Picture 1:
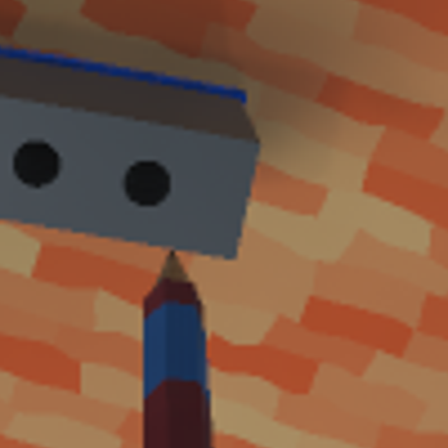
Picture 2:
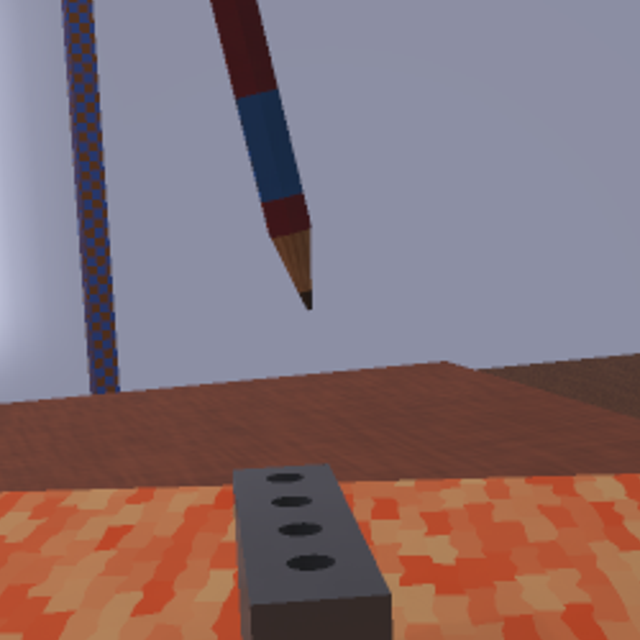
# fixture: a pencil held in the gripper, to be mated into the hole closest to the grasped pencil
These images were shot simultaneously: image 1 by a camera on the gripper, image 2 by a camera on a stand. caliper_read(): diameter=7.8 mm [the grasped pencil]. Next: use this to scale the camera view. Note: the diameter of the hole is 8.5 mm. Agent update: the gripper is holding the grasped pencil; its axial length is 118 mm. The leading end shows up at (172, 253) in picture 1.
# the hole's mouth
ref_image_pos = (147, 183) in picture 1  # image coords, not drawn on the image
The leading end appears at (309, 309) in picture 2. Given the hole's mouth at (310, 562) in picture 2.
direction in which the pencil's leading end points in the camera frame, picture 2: [0.23, 0.95, 0.22]
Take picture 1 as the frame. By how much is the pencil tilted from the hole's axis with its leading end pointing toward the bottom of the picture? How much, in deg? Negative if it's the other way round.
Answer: -12
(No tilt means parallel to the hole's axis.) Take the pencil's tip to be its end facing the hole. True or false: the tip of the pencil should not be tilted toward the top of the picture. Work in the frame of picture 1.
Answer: True
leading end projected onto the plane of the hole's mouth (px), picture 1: (166, 180)
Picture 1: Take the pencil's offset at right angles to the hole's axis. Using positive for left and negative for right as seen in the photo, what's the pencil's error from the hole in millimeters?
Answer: -3.5 mm
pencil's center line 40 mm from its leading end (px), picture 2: (248, 60)
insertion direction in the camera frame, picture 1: [-0.03, -0.35, 0.94]
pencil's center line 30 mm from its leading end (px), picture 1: (176, 379)
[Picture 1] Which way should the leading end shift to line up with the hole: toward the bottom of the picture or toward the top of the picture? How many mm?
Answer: down, 0.6 mm
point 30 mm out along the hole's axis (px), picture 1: (147, 231)
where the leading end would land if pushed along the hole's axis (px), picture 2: (320, 568)
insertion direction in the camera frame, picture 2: [0.04, 0.98, 0.17]
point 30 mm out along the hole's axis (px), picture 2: (303, 389)
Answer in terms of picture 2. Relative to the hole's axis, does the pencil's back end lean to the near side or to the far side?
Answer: near side
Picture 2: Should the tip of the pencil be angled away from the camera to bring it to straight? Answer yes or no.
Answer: no
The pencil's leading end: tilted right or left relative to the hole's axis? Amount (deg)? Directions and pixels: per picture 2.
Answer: right, 11°
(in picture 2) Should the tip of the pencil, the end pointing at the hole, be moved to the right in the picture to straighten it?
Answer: No
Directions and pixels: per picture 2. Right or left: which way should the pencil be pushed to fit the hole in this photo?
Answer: It should be pushed to the left.
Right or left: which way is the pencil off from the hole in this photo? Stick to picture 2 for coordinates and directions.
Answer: It's off to the right.
